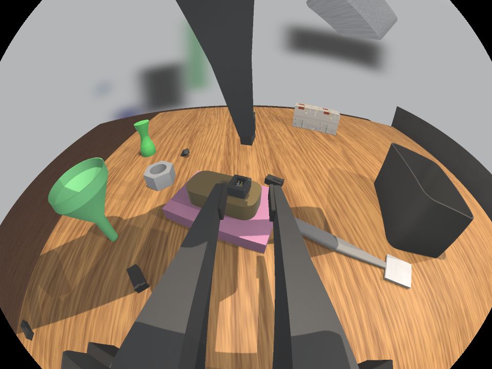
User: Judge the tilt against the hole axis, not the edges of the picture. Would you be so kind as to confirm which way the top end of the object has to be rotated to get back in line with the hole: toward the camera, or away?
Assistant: Away

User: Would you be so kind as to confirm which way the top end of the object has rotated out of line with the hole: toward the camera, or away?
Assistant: Toward

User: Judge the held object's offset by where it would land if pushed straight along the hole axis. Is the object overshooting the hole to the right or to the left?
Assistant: right

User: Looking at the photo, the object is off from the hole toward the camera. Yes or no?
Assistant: Yes

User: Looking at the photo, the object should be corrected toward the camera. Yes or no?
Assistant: No

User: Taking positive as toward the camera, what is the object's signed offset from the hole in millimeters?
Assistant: +2 mm
